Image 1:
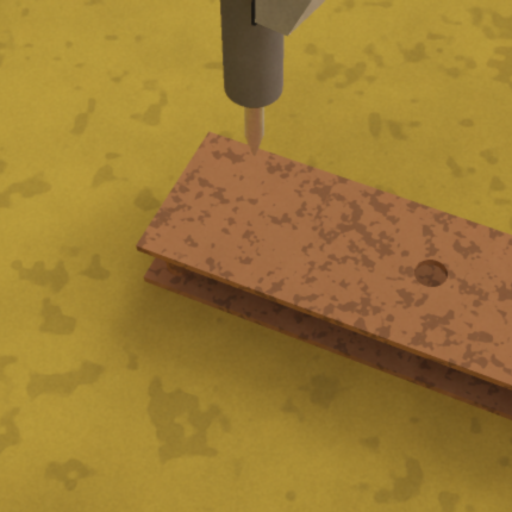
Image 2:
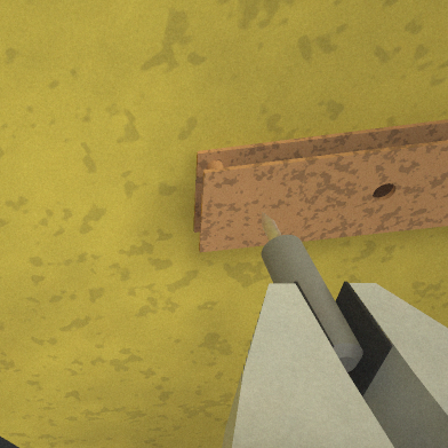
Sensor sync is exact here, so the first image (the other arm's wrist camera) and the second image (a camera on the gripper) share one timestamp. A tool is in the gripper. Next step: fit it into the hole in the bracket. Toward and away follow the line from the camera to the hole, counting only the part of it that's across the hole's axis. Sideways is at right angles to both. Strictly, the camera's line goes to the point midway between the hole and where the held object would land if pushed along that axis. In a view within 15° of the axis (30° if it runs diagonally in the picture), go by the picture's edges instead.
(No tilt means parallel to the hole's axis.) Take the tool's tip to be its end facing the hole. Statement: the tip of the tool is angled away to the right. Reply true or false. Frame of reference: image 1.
false
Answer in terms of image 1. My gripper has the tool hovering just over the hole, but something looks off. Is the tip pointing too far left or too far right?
Too far left.
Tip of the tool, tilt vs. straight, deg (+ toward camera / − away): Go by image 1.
2°
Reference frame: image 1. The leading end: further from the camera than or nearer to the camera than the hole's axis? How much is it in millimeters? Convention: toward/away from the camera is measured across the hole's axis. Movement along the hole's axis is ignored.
Further, 18.8 mm
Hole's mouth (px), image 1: (431, 273)
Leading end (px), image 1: (254, 155)
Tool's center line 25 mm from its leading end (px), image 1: (253, 50)
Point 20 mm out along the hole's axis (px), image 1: (444, 206)
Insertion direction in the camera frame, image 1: [0.00, 0.45, 0.89]
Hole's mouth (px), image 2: (384, 192)
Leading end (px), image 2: (262, 212)
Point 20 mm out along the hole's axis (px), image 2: (416, 235)
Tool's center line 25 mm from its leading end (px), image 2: (291, 270)
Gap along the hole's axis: 9.5 mm
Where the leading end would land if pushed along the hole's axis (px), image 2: (254, 193)
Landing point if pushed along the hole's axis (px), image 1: (256, 187)
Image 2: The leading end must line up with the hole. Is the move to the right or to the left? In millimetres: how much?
Right, 30.6 mm
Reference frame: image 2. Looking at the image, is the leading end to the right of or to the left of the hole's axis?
Left
